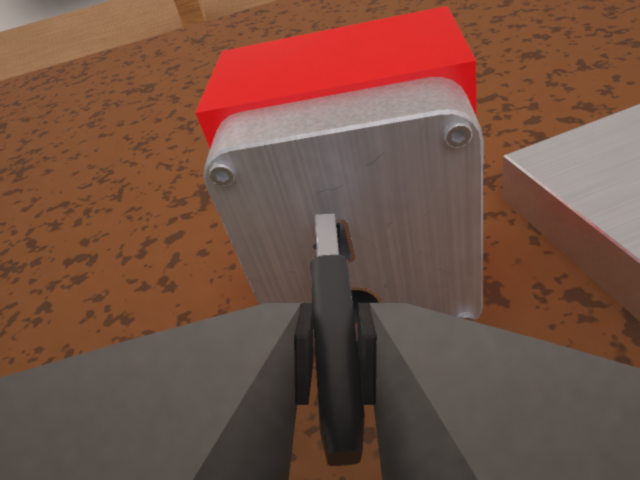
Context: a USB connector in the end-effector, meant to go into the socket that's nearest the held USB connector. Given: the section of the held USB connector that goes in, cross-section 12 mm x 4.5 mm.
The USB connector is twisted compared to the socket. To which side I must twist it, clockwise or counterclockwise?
Counterclockwise
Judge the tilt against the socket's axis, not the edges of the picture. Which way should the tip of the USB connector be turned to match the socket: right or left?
Right
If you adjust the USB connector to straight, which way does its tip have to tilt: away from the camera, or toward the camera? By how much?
Away from the camera, 13.6 degrees
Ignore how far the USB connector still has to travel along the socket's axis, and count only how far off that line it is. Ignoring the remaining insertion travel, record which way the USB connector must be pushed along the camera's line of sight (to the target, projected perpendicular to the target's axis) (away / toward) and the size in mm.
Away, 8.0 mm
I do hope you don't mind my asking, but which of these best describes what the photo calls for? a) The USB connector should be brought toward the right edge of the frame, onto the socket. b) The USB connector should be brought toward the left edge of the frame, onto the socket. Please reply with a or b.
a
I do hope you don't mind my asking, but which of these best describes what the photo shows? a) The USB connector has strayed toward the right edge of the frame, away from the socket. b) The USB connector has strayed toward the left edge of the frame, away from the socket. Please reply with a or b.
b
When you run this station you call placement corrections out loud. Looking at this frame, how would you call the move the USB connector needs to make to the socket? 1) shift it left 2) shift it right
2
